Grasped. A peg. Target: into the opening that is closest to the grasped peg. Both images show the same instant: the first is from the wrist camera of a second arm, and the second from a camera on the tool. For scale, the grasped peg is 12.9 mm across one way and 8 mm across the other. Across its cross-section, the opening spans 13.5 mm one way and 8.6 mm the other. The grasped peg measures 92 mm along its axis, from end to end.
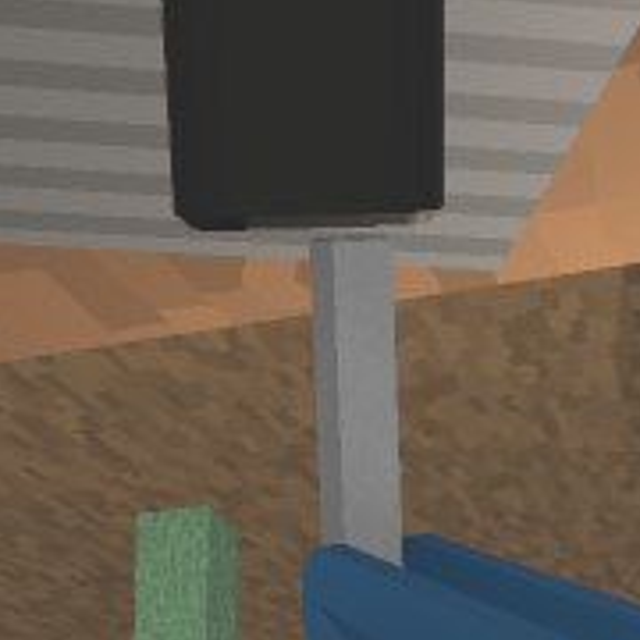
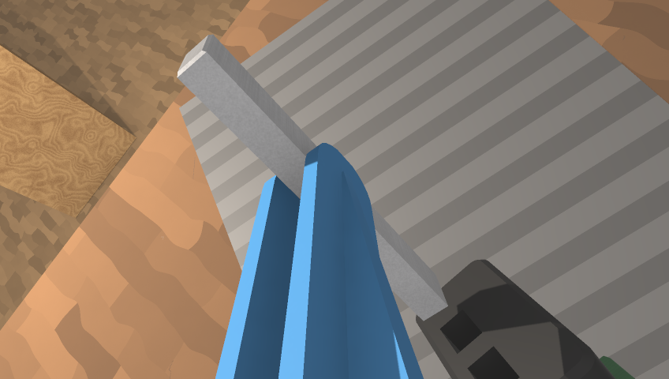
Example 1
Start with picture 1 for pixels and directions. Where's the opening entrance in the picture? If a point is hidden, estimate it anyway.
(347, 174)
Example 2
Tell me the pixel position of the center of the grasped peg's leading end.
(349, 235)
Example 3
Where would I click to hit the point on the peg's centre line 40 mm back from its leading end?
(360, 524)
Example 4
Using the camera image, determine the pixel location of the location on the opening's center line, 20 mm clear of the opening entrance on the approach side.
(350, 324)
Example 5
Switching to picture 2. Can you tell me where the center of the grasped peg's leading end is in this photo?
(431, 298)
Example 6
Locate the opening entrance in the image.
(460, 330)
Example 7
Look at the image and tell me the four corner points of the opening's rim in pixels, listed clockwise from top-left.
(439, 328), (462, 309), (482, 332), (457, 354)
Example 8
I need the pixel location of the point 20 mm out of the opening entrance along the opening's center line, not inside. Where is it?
(415, 282)
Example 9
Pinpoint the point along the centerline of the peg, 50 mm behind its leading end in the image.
(319, 183)
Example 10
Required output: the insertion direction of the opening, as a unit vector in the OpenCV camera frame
[0.65, 0.72, 0.26]
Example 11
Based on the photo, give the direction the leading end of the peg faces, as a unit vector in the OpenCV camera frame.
[0.62, 0.65, 0.44]
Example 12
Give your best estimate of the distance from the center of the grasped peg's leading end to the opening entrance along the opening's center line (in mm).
9.4 mm
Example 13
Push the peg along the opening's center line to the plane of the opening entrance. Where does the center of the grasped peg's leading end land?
(450, 320)
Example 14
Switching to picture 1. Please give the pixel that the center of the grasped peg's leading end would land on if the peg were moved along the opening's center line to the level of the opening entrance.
(347, 166)
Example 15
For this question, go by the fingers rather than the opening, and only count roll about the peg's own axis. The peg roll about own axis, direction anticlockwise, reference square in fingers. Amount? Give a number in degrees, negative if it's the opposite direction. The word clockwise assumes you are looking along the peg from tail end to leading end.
6
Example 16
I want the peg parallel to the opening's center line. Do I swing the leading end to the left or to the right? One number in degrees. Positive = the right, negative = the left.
1
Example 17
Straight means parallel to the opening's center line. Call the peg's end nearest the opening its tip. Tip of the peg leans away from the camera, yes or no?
Yes
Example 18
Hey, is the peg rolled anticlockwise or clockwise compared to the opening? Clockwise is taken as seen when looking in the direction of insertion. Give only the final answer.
clockwise
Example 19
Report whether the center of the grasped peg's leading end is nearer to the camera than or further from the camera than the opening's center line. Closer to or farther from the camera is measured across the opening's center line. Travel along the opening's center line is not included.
further
